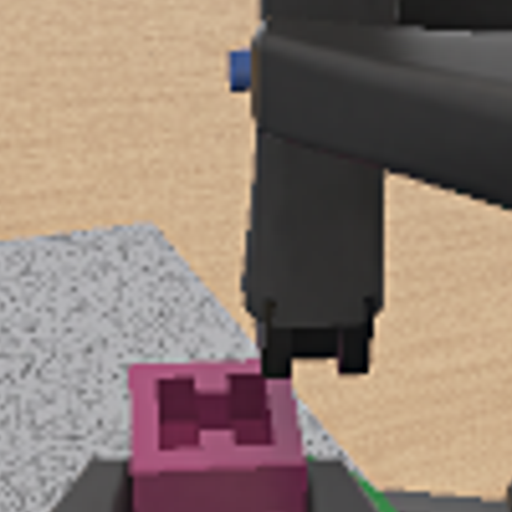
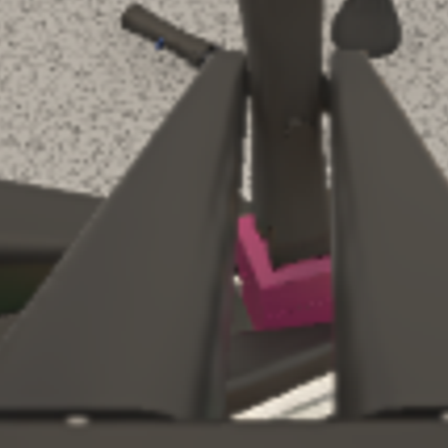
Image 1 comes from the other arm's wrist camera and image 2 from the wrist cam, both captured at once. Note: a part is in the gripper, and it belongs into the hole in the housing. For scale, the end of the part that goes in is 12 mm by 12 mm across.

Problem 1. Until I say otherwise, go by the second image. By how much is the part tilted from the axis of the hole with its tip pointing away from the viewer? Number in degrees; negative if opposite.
0.3

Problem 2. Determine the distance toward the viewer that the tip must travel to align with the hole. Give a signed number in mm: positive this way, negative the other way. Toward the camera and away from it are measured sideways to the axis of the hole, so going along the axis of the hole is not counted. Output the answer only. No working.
-11

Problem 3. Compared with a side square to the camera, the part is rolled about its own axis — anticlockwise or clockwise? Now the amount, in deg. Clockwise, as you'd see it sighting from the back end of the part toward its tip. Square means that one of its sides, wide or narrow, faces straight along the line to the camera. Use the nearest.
15.8° anticlockwise

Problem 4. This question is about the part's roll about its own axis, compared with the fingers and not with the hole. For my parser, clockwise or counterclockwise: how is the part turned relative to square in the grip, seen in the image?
counterclockwise
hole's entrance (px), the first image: (214, 410)
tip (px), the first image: (308, 346)
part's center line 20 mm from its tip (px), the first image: (317, 189)
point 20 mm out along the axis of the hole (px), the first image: (211, 271)
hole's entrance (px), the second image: (295, 239)
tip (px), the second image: (293, 239)
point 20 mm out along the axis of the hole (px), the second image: (291, 164)
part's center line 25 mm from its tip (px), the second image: (287, 136)
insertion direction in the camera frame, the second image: [0.02, 0.78, 0.62]
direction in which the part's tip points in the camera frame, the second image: [0.03, 0.78, 0.62]
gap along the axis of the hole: 12 mm
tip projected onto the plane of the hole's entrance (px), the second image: (296, 281)
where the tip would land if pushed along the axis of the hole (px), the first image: (304, 423)

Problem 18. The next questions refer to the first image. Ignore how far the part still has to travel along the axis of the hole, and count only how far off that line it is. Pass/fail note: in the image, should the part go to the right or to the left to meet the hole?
To the left
